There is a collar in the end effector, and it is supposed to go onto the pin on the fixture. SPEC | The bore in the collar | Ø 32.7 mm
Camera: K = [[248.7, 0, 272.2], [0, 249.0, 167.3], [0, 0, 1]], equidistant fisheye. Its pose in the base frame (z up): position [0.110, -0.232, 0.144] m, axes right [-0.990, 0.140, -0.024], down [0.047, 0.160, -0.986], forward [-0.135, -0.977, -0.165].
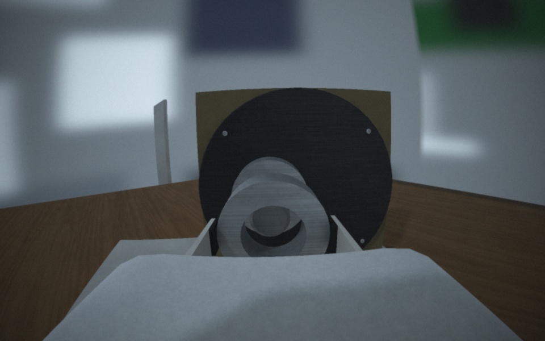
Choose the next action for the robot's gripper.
It's lined up and straight, so push it straight on.
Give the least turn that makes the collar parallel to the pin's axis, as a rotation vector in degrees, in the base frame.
[0, 0, 0]
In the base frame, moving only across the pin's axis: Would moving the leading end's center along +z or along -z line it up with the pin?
+z
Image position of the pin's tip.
(269, 219)
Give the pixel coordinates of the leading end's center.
(273, 221)
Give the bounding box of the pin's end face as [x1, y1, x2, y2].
[252, 202, 286, 234]
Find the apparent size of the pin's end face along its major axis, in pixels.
35 px
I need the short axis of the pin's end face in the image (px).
32 px
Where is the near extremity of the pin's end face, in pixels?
(269, 202)
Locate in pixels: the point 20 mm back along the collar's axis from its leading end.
(273, 236)
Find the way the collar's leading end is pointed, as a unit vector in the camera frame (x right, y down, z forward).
[-0.01, -0.16, 0.99]
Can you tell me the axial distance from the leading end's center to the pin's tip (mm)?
0.2 mm
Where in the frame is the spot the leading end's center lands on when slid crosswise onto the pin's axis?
(269, 219)
